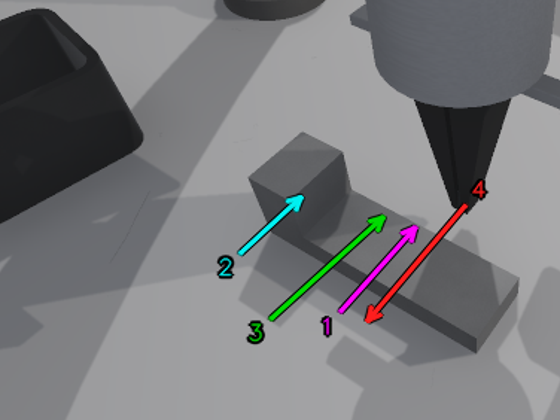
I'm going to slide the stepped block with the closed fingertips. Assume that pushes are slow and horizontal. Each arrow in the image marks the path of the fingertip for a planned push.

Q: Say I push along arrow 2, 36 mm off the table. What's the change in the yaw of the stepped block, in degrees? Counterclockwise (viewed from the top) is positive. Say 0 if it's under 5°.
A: -11
